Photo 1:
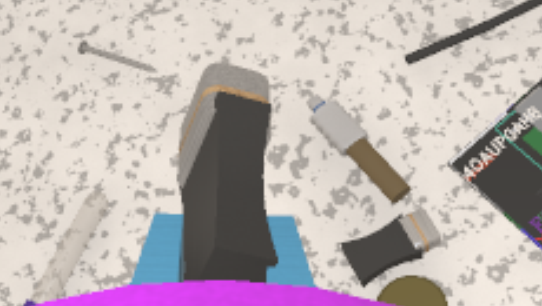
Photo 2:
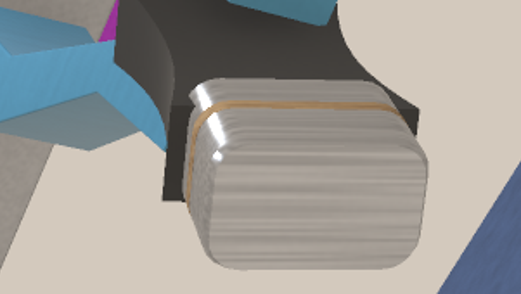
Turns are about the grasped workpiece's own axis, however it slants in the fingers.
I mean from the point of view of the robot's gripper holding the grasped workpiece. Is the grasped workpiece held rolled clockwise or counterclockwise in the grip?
clockwise

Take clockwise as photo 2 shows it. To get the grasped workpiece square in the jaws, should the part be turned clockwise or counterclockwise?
clockwise

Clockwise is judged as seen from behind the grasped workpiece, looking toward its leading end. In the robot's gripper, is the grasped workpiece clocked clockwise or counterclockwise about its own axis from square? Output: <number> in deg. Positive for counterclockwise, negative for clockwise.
-18
